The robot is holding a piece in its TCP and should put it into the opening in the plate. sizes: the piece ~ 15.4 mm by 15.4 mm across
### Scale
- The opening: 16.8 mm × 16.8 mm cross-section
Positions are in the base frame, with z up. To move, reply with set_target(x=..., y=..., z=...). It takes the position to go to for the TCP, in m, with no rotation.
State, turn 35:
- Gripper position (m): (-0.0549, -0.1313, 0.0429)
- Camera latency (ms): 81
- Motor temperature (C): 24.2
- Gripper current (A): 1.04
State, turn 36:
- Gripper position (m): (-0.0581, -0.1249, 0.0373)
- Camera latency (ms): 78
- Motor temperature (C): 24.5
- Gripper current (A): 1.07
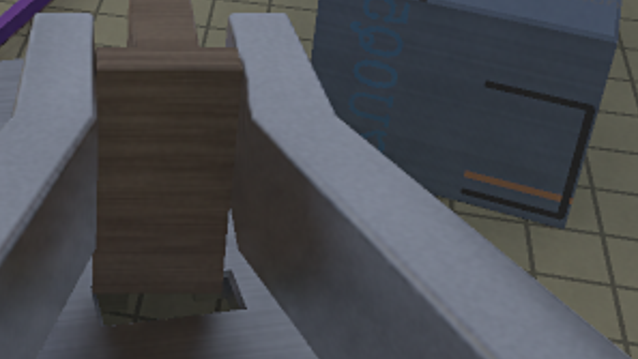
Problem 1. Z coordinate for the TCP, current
0.0373
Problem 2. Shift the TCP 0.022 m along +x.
set_target(x=-0.0361, y=-0.1249, z=0.0373)
